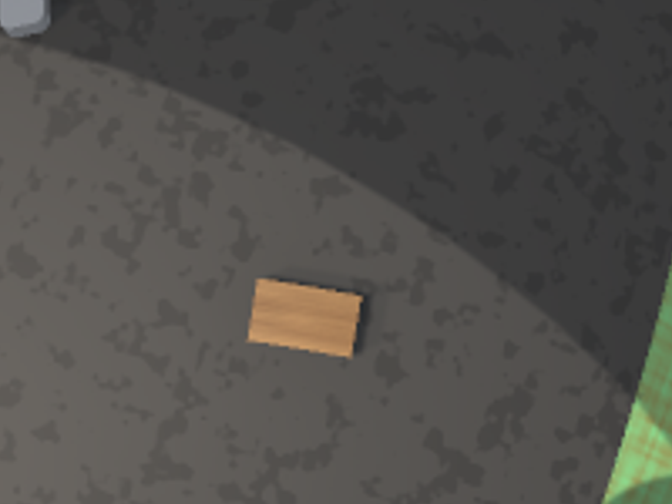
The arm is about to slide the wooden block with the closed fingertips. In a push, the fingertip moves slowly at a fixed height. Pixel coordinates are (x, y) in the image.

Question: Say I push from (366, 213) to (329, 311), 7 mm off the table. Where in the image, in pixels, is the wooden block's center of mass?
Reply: (303, 318)

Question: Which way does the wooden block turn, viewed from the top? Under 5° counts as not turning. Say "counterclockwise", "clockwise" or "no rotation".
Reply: clockwise
